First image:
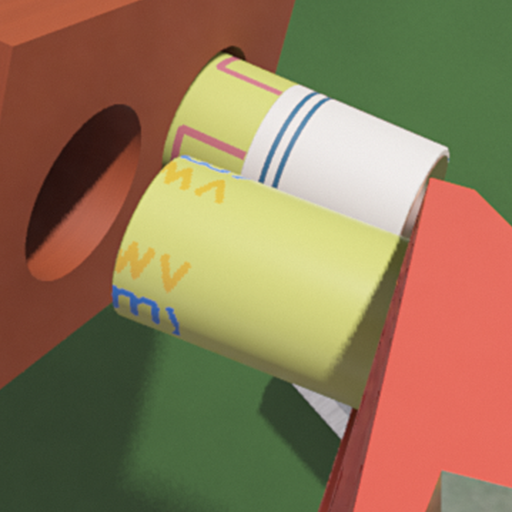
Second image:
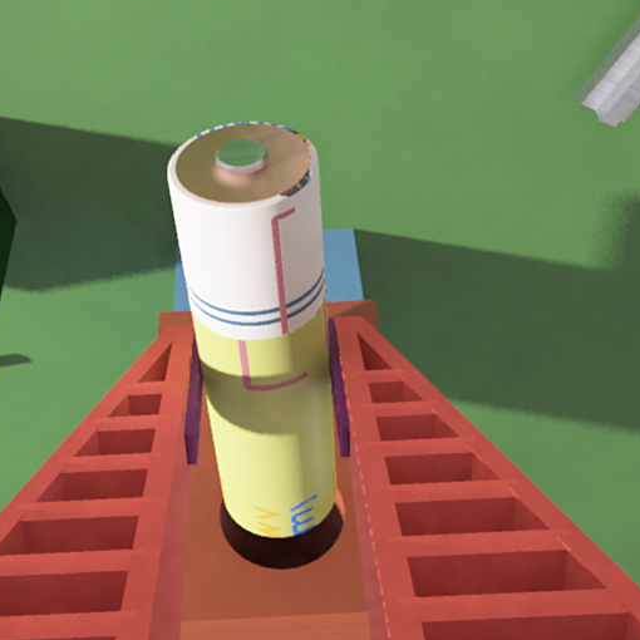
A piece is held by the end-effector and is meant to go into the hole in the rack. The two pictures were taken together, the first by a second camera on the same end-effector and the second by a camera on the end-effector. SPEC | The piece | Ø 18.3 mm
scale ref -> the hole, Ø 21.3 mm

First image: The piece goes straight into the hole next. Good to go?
No. Tilt the piece's back end 3.4° down in the image and 2.2° towards the camera, pivoting on its tip. Shift the piece 1.1 mm up in the image and 1.6 mm away from the camera. Then slide it straight in.
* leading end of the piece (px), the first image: (153, 234)
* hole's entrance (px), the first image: (86, 192)
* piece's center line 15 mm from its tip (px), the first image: (280, 283)
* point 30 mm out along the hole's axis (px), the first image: (328, 303)
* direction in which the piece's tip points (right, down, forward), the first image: [-0.93, -0.34, 0.12]
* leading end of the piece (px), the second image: (280, 489)
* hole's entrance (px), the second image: (281, 512)
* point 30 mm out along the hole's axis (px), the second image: (274, 403)
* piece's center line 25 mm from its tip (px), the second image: (268, 385)
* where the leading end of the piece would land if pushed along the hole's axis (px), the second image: (282, 522)
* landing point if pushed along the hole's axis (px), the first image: (76, 198)
